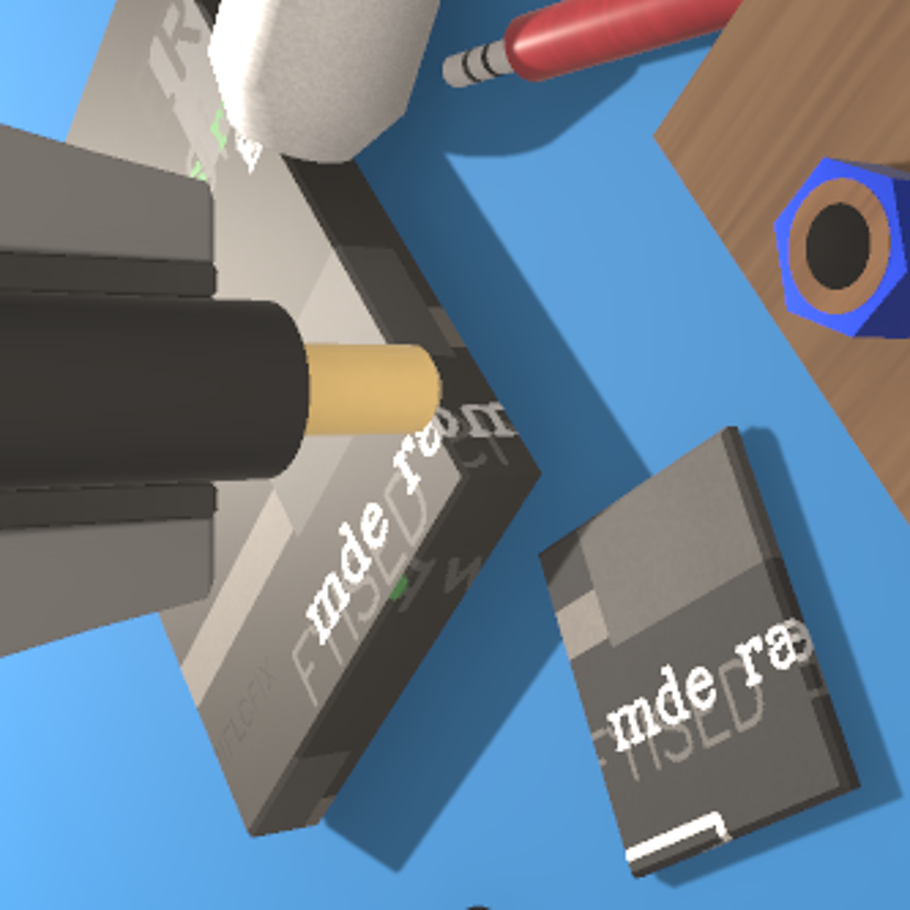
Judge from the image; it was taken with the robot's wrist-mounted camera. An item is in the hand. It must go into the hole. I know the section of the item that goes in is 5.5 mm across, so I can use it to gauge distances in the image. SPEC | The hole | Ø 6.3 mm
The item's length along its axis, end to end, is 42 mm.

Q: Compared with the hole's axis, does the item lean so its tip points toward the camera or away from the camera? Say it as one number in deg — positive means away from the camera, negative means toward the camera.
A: 0.0
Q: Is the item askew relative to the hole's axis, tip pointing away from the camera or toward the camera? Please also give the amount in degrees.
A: 0.0°
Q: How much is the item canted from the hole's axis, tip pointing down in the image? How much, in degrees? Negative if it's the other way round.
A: 0.0
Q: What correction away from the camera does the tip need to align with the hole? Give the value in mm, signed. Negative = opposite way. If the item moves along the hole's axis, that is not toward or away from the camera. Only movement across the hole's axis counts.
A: -6
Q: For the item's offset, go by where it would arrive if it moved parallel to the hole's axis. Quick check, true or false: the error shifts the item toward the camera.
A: False
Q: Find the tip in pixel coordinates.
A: (423, 389)
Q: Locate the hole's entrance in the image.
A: (837, 246)
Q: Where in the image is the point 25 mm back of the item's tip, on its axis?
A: (22, 390)
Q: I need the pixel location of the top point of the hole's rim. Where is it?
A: (839, 202)
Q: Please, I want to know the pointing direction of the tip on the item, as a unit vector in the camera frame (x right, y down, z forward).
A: [0.74, 0.00, 0.67]
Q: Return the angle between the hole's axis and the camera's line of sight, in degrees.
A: 42.0°
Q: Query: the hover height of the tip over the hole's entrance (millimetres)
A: 31 mm
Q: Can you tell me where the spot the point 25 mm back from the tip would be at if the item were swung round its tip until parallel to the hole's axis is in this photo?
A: (22, 390)
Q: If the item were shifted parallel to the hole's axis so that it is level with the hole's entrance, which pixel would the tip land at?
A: (773, 388)
